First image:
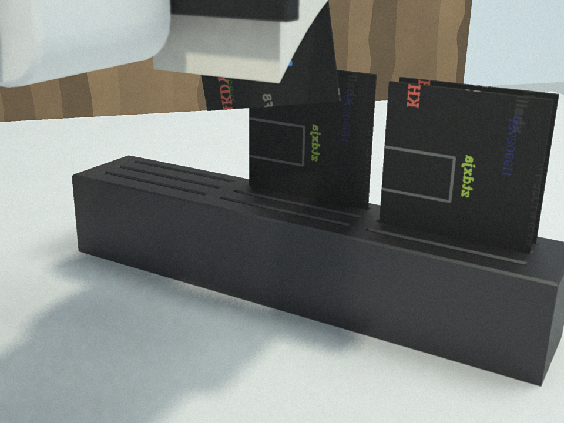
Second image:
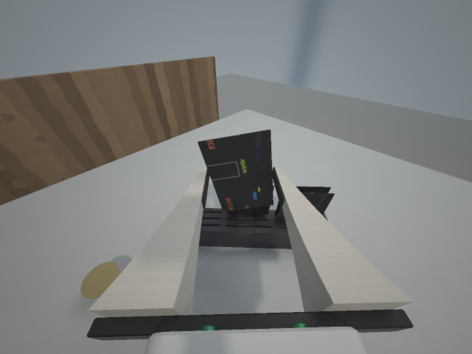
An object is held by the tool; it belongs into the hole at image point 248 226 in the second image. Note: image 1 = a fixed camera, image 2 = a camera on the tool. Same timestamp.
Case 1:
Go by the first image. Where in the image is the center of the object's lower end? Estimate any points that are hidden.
(270, 106)

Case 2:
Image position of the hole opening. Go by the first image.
(281, 210)

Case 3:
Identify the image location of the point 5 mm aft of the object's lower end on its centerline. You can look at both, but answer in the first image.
(268, 92)

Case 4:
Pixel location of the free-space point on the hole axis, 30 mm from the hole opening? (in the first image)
(282, 133)

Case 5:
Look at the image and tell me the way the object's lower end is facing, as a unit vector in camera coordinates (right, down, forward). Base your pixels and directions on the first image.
[0.14, 0.95, 0.28]

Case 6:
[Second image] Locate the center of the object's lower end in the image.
(247, 208)

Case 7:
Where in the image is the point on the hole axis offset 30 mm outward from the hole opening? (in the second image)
(249, 211)

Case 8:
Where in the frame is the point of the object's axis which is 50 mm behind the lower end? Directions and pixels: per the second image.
(240, 172)

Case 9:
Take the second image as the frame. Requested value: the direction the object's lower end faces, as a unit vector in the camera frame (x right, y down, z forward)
[0.17, 0.74, 0.66]

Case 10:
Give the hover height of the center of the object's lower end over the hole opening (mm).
40.6 mm

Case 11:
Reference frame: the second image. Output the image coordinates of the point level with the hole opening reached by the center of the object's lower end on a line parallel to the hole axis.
(246, 229)

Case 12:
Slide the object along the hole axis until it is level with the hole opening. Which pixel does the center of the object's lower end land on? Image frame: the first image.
(269, 212)

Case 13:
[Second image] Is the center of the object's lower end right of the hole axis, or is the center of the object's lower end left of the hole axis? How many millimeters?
left, 2.3 mm

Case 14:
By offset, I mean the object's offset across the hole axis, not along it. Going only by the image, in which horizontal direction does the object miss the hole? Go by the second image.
Leftward

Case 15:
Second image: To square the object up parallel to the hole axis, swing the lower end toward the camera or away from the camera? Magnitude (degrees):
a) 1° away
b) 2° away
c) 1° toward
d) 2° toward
d

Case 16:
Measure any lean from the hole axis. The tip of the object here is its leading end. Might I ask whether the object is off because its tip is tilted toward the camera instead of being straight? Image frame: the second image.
No

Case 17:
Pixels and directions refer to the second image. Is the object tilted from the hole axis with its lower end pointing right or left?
right

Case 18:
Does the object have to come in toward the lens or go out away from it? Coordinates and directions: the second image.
out

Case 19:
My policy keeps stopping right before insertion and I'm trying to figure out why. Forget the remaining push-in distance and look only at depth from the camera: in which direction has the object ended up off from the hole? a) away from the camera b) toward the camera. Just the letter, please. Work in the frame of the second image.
b

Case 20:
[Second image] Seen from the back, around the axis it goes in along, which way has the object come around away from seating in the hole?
Counterclockwise

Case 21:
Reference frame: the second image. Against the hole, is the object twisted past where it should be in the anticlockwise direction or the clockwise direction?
anticlockwise

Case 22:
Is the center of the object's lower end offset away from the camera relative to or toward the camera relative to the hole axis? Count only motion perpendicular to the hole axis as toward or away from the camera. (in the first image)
toward
